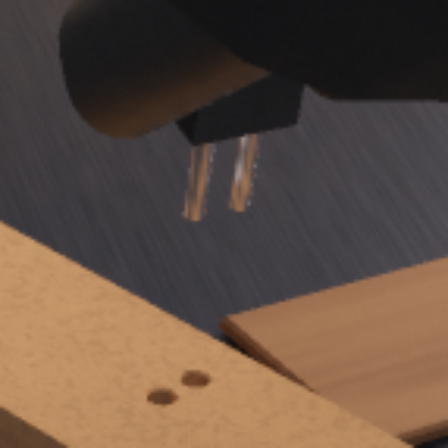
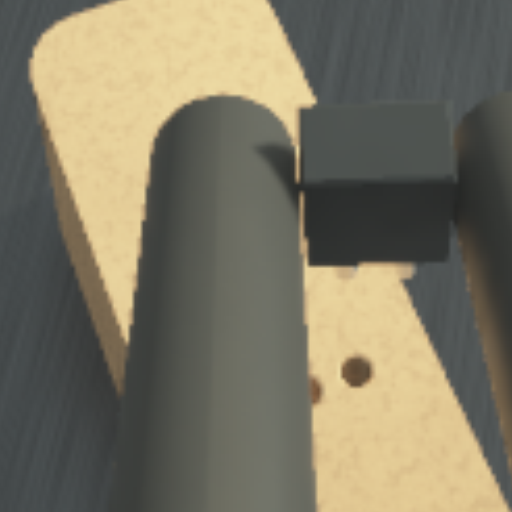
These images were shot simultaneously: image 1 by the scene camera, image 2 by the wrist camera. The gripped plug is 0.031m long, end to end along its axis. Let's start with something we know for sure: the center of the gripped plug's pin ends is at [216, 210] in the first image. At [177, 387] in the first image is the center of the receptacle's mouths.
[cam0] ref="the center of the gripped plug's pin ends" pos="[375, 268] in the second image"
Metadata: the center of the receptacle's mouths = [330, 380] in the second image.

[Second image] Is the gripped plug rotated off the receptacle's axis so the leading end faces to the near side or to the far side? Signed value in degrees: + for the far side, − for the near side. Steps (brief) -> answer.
If it were straight, the gripped plug would be seen about 26° from end-on
It's seen about 17° from end-on
Its upper end leans 26 - 17 = 9° to the near side, so its leading end points to the far side
=> 9
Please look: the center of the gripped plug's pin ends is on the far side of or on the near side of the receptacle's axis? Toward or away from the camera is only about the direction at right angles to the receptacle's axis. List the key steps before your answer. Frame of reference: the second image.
The second image: leading end at [375, 268], receptacle at [330, 380]
The first image: leading end at [216, 210], receptacle at [177, 387]
Let g be the gap along the axis, d the offset away from the second image's camera, and s the offset to the right in the second image
s ≈ 3.3 mm
In the second image it looks 9.3 mm out along the axis: 0.39 g + 0.92 d - 0.02 s = 9.3
In the first image it looks 17.7 mm out along the axis: 0.85 g + 0.49 d + 0.21 s = 17.7
Solving: g = 18.7 mm, d = 2.2 mm
=> Far side
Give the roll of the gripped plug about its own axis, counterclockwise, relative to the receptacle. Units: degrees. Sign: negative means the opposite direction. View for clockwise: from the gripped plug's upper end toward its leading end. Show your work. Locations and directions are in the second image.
Across its leading end, its midline runs from [334, 269] to [416, 266]
Matched to the receptacle, that would run from [337, 283] to [412, 252]
So it's rolled about 21° clockwise
=> -21
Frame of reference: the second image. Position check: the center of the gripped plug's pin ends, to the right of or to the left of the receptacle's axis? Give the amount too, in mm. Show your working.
Leading end at [375, 268], receptacle at [330, 380]
Gap along the axis ≈ 18.8 mm
Pushed straight in, it lands at [368, 359]
Its miss has a component of 36.2 px right
Scale that way ≈ 10.82 px/mm
Offset = 36.2 / 10.82 = 3.3 mm
=> 3.3 mm right
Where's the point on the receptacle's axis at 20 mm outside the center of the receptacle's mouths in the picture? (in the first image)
[194, 213]
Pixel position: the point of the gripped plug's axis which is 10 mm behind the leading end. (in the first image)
[229, 126]
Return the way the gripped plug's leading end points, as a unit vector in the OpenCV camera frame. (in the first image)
[-0.07, 0.62, 0.78]
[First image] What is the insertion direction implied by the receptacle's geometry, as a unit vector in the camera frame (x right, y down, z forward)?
[-0.04, 0.74, 0.68]
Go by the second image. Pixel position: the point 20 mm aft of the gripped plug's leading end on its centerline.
[375, 190]
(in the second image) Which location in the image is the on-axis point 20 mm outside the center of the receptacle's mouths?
[334, 283]
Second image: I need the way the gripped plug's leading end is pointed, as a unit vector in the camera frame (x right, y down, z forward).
[0.06, 0.52, 0.85]
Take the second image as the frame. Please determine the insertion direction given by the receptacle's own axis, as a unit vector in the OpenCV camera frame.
[0.02, 0.65, 0.76]
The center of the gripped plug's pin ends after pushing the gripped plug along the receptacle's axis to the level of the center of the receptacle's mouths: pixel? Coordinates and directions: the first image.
[200, 371]
